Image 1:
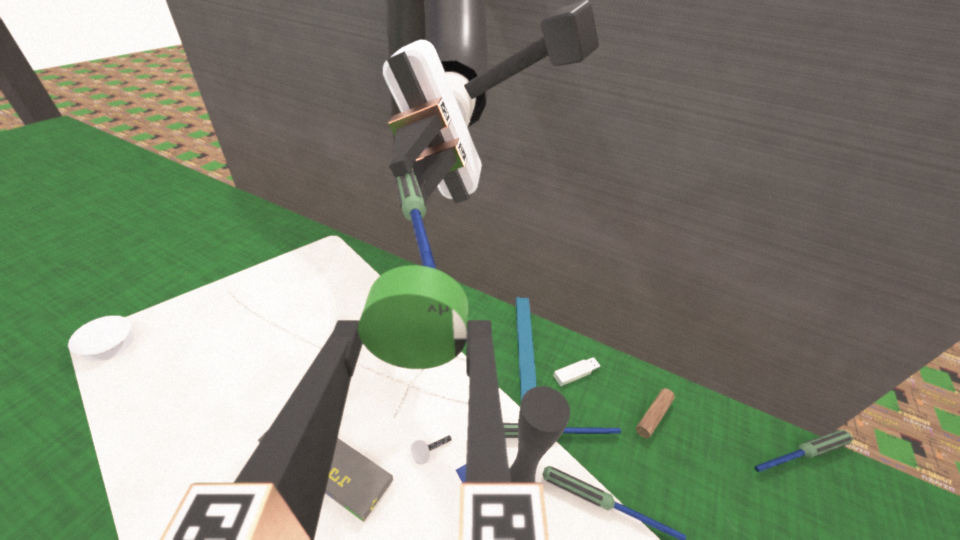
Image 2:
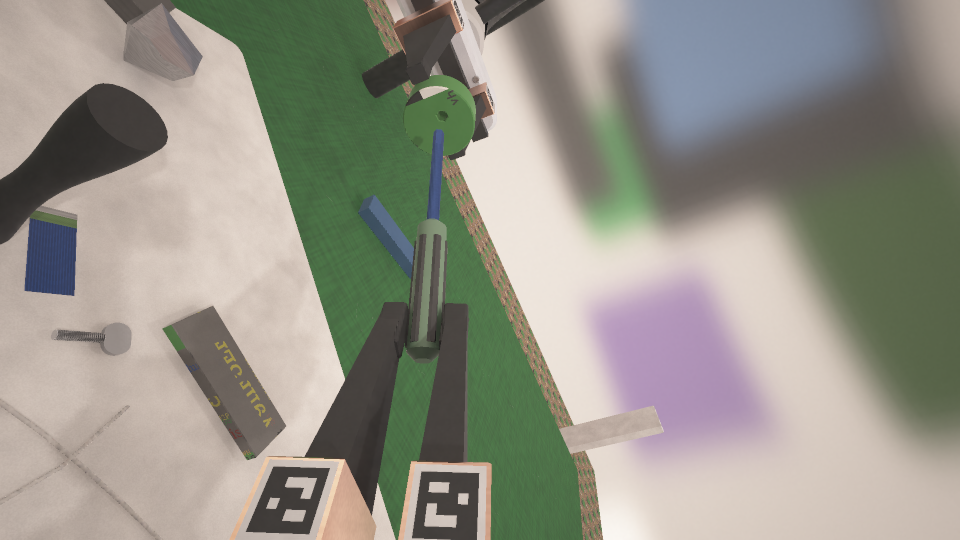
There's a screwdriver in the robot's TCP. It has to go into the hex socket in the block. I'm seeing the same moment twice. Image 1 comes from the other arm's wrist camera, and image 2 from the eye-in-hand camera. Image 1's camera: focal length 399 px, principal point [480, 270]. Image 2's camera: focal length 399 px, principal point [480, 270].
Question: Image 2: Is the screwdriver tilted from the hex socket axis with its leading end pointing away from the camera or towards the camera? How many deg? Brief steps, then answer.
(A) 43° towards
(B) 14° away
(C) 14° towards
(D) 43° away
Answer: If it were straight, the screwdriver would be seen about 27° from end-on
It's seen about 41° from end-on
Its rear end leans 41 - 27 = 14° away from the camera, so its leading end points towards the camera
Answer: C
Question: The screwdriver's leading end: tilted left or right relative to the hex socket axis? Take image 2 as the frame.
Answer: Left
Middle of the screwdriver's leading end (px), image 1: [430, 268]
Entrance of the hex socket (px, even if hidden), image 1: [425, 297]
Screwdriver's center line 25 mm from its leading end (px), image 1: [422, 240]
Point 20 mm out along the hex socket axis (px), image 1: [430, 265]
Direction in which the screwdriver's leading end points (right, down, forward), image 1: [0.24, 0.53, -0.81]
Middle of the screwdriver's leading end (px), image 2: [438, 132]
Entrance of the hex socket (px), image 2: [442, 116]
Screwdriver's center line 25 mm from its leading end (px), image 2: [436, 170]
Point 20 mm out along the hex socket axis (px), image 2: [438, 134]
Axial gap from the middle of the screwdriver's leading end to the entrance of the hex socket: 17.9 mm
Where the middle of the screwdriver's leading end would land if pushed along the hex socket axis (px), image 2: [442, 116]
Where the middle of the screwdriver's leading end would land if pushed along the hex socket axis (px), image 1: [425, 297]
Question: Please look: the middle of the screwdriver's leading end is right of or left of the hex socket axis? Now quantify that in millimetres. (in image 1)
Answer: 0.2 mm left
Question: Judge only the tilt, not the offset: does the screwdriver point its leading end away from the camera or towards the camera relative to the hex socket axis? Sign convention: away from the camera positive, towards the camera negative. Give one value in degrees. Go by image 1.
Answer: -7
